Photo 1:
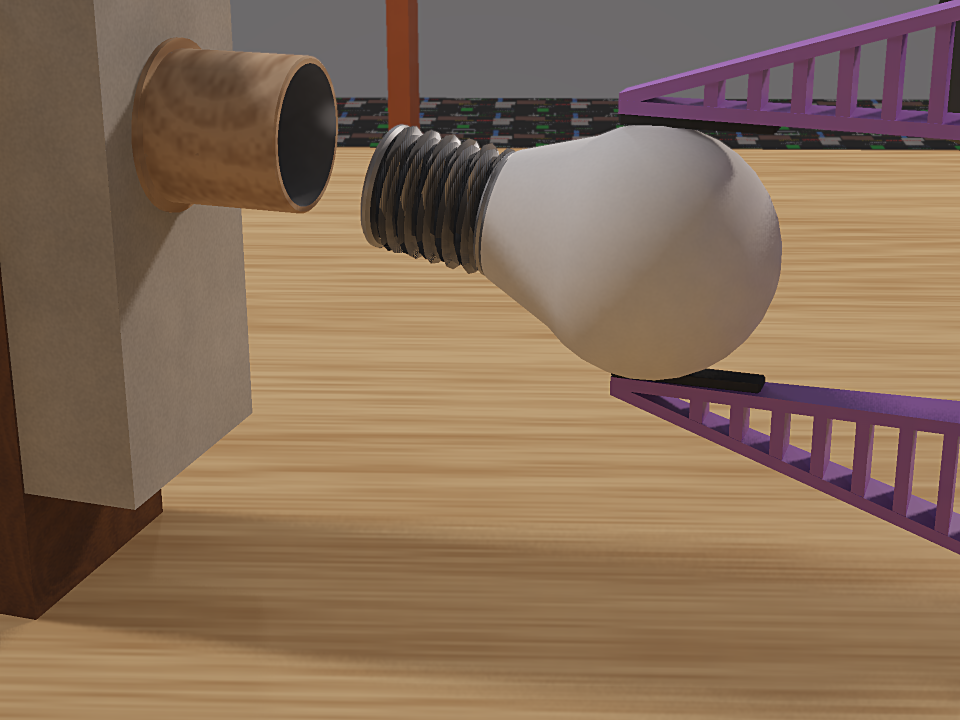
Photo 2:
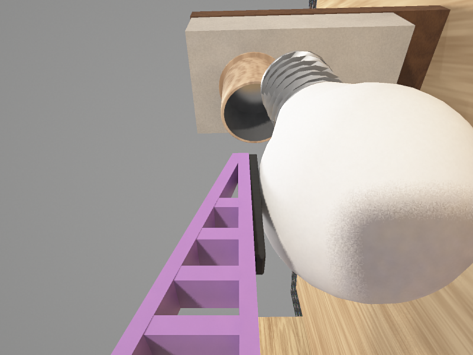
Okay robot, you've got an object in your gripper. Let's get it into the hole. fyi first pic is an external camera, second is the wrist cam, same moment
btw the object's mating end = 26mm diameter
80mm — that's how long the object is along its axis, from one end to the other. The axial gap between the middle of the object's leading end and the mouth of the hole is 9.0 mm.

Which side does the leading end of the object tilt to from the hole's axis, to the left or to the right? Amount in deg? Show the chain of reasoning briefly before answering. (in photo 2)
Leading end at (293, 84)
50 mm back along its center line: (350, 174)
If it were straight, that would be at (323, 168)
The difference has a component of 26.8 px to the right
At about 4.25 px/mm, that's 26.8 / 4.25 = 6.3 mm
Its tail end leans asin(6.3 / 50) = 7° that way, so its leading end points to the left
=> left, 7 degrees
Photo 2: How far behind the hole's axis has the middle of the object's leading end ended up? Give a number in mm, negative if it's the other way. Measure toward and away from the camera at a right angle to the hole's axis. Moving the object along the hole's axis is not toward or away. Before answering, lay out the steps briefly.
Photo 2: leading end at (293, 84), hole at (255, 114)
Photo 1: leading end at (386, 185), hole at (307, 135)
Let g be the gap along the axis, d the offset away from photo 2's camera, and s the offset to the right in photo 2
s ≈ 16.8 mm
In photo 2 it looks -9.2 mm out along the axis: 0.48 g + 0.87 d - 0.12 s = -9.2
In photo 1 it looks 16.1 mm out along the axis: 0.92 g - 0.36 d + 0.19 s = 16.1
Solving: g = 8.9 mm, d = -13.2 mm
=> -13.2
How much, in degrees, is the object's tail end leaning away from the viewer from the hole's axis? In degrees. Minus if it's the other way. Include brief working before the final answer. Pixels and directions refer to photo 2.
Leading end at (293, 84)
50 mm back along its center line: (350, 174)
If it were straight, that would be at (323, 168)
The difference has a component of 13.2 px away from the viewer
At about 3.09 px/mm, that's 13.2 / 3.09 = 4.3 mm
Its tail end leans asin(4.3 / 50) = 5° that way, so its leading end points toward the viewer
=> +5
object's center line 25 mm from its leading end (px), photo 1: (501, 214)
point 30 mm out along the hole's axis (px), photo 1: (457, 146)
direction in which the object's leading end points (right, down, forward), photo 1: [-0.92, -0.26, 0.29]
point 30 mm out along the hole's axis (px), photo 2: (259, 155)
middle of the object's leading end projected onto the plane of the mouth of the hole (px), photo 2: (290, 74)
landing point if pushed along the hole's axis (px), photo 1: (344, 181)
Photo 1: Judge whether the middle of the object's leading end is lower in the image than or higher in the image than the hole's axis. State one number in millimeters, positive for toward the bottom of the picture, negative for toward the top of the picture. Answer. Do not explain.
+8.4
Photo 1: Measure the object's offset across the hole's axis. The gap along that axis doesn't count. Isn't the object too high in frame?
No
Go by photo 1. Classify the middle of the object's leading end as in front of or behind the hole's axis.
behind
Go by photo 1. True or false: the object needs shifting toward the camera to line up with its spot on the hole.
True
